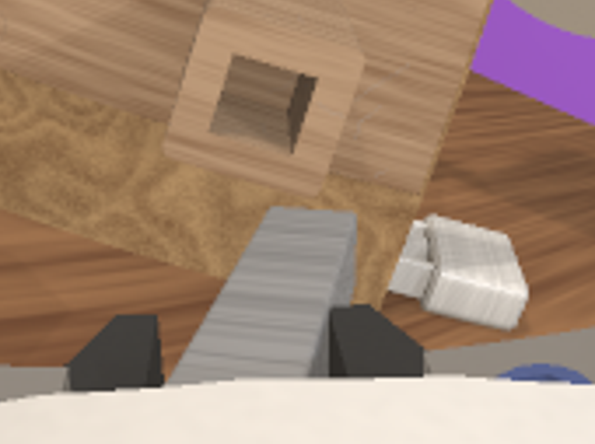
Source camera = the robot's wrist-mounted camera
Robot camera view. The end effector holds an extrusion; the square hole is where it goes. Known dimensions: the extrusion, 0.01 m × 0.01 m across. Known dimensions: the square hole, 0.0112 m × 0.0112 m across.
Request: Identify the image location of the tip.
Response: [311, 250]
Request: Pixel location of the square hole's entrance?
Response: [262, 106]
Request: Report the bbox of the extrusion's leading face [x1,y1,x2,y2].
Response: [266, 205, 357, 292]
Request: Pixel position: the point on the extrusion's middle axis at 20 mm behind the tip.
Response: [280, 325]
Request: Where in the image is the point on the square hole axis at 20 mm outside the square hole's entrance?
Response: [263, 160]
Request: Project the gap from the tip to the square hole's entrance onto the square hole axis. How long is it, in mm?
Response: 19.0 mm
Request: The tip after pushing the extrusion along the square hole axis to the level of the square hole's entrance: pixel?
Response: [303, 187]
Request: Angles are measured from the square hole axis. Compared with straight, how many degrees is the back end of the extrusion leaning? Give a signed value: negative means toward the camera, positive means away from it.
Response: -5°
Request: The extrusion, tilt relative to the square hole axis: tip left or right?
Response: right
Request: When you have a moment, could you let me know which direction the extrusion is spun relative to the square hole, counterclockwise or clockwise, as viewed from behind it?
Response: Counterclockwise
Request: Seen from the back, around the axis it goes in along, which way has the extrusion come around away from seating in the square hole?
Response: Counterclockwise
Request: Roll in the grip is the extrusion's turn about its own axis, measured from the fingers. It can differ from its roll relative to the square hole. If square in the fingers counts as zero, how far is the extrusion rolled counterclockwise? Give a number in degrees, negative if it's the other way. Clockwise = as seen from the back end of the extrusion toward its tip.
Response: -4
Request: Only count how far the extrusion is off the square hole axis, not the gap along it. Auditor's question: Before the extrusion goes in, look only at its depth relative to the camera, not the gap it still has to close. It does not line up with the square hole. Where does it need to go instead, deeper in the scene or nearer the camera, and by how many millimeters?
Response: Nearer the camera, 11.7 mm
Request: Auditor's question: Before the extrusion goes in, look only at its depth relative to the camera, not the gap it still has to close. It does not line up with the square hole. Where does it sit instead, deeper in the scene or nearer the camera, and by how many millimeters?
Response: Deeper in the scene, 11.7 mm
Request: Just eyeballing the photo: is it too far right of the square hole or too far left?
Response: It's too far right.
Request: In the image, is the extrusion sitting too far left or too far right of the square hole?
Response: Right
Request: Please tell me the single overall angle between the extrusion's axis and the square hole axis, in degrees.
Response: 12°
